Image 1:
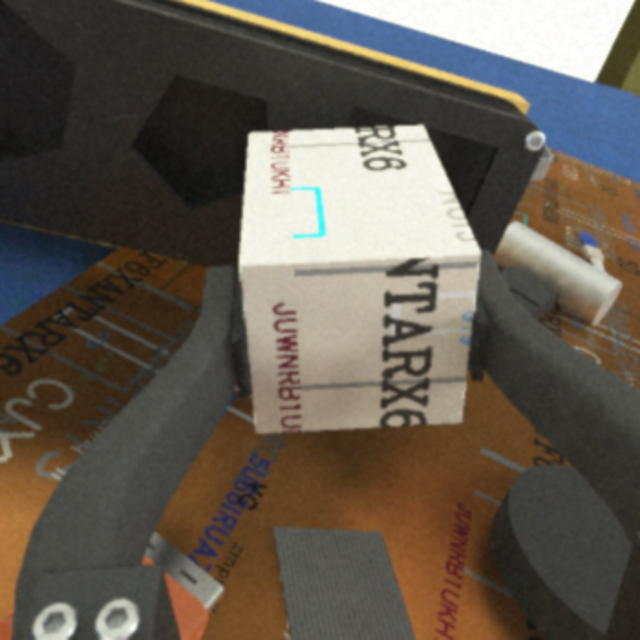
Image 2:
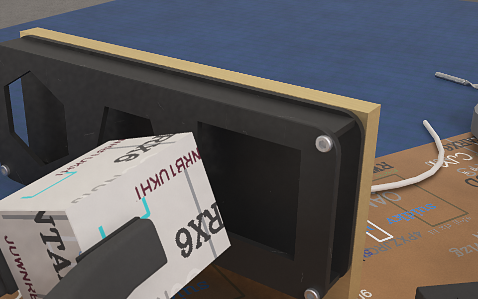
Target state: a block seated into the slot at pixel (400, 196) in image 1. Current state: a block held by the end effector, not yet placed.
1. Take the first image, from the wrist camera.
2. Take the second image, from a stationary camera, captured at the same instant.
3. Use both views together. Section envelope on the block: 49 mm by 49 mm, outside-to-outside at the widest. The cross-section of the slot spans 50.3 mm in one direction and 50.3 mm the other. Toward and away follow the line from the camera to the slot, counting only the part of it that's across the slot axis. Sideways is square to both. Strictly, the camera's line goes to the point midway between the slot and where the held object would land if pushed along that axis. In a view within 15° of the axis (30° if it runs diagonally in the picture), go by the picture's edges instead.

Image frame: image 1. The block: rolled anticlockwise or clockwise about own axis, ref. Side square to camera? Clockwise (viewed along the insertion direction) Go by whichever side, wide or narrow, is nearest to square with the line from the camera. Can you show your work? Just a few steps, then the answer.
Across its leading end, its midline runs from (255, 207) to (418, 200)
Square to the camera, that would run from (256, 216) to (418, 191)
So it's rolled about 7° clockwise
Final answer: Clockwise
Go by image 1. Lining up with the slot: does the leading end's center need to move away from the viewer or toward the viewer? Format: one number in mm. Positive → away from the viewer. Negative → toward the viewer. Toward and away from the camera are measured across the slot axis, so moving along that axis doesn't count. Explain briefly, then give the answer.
Image 1: leading end at (337, 203), slot at (400, 196)
Image 2: leading end at (168, 191), slot at (245, 190)
Let g be the gap along the axis, d the offset away from image 1's camera, and s the offset to the right in image 1
s ≈ -19.7 mm
In image 1 it looks -5.4 mm out along the axis: 0.47 g + 0.88 d + 0.08 s = -5.4
In image 2 it looks 26.7 mm out along the axis: 0.67 g + 0.09 d - 0.74 s = 26.7
Solving: g = 20.1 mm, d = -15.1 mm
Final answer: +15.1
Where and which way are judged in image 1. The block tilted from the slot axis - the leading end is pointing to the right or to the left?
Right
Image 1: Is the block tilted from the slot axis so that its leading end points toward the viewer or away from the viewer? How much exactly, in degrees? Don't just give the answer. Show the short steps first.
If it were straight, the block would be seen about 27° from end-on
It's seen about 31° from end-on
Its tail end leans 31 - 27 = 4° away from the viewer, so its leading end points toward the viewer
Final answer: 4° toward
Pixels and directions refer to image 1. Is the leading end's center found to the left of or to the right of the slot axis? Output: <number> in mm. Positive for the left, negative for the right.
+19.7
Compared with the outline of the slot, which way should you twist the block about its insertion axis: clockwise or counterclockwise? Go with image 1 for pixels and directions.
Twist it clockwise.
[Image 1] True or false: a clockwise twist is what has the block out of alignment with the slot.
False
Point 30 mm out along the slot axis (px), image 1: (419, 239)
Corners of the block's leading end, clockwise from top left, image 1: (249, 132), (422, 125), (414, 266), (260, 274)
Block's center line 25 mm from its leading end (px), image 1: (344, 251)
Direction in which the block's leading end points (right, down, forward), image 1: [-0.04, -0.50, 0.87]
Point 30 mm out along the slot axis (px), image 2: (201, 219)
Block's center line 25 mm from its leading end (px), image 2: (126, 219)
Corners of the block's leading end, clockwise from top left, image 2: (109, 140), (192, 131), (231, 244), (147, 241)
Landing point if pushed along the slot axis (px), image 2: (198, 173)
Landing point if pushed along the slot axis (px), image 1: (330, 176)
